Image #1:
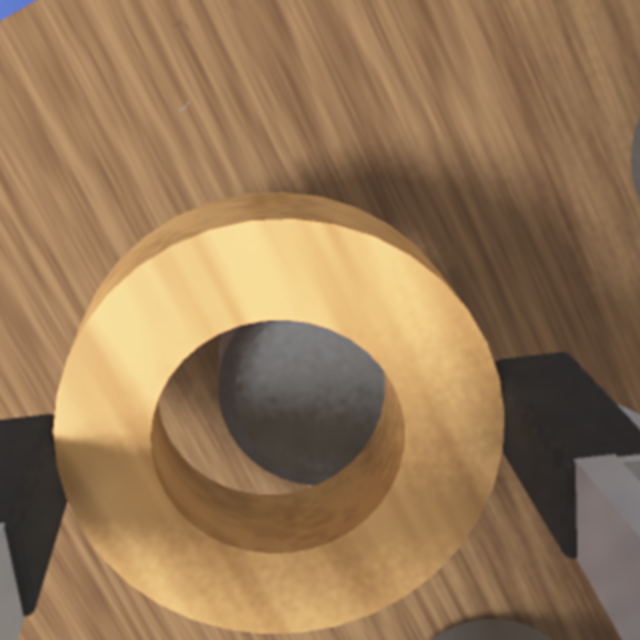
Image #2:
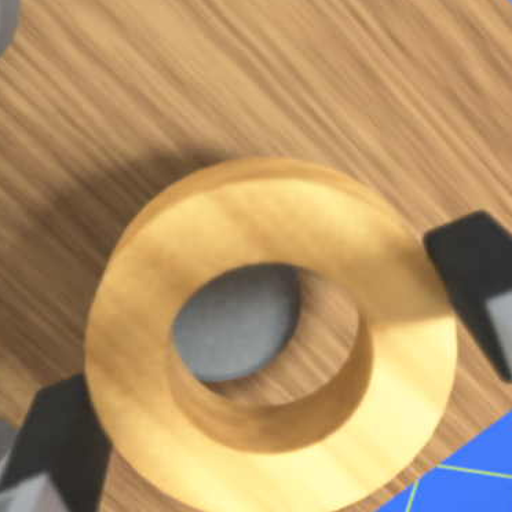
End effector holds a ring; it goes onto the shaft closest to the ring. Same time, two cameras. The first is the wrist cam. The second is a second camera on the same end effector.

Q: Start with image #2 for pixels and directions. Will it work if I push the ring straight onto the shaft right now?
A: Not yet. Swing the ring's rear end 3.8° away from the camera, pivoting on its leading end. Shift the ring 0.0065 m left. Then push it straight on.
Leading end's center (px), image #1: (270, 392)
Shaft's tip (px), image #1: (323, 392)
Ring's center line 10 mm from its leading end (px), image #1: (275, 425)
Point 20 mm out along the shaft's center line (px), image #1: (339, 450)
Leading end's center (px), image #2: (263, 321)
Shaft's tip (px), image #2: (215, 310)
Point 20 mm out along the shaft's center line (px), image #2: (219, 376)
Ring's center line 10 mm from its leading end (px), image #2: (267, 349)
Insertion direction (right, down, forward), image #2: [0.01, -0.40, 0.92]
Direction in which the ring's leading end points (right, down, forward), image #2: [0.04, -0.34, 0.94]
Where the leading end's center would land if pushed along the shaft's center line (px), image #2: (261, 307)
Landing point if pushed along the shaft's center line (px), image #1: (269, 380)

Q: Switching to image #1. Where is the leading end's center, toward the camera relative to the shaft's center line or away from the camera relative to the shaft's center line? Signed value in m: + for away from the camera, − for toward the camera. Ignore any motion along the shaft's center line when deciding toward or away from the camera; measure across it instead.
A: -0.0028

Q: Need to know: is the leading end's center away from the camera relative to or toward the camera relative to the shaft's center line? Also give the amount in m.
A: 0.0028 m toward
